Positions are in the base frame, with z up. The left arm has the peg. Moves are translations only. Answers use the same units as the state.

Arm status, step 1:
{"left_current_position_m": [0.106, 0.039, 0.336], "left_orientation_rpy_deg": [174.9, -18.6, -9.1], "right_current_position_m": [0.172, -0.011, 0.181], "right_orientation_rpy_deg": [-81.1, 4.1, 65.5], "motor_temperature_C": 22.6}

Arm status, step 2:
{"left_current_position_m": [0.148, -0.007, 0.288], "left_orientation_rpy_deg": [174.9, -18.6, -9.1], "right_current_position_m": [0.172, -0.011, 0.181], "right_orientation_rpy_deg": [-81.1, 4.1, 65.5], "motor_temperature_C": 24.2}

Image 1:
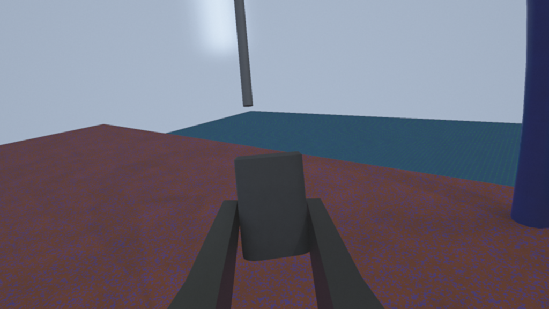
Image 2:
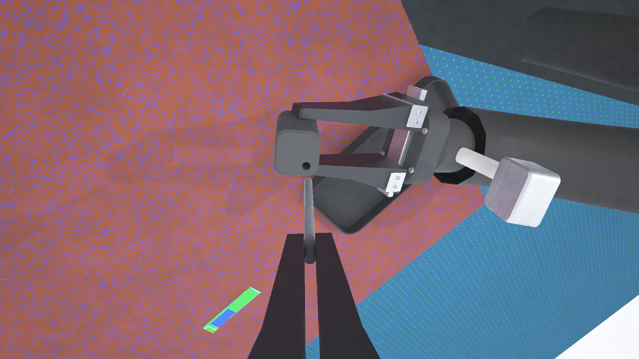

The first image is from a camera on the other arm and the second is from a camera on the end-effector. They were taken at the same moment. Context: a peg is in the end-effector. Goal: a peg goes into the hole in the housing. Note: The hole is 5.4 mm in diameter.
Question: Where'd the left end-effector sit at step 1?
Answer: [0.106, 0.039, 0.336]
